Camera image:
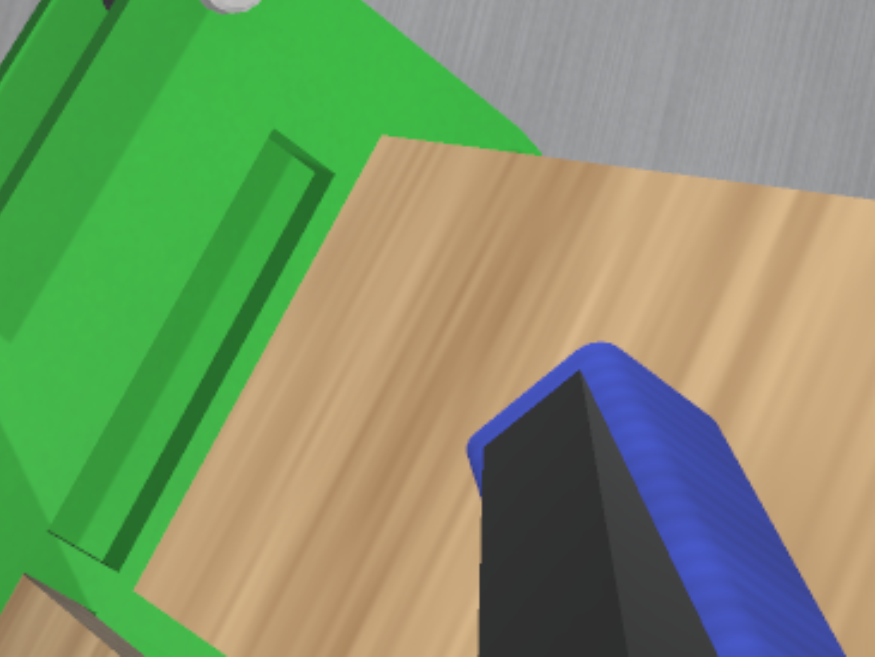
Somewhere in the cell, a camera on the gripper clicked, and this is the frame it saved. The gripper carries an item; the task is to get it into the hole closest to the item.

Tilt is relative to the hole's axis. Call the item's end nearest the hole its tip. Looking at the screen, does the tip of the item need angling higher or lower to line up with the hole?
Lower
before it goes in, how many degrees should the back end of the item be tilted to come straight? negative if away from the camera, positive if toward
+8°
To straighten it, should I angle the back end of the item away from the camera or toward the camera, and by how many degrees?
Toward the camera, 8 degrees
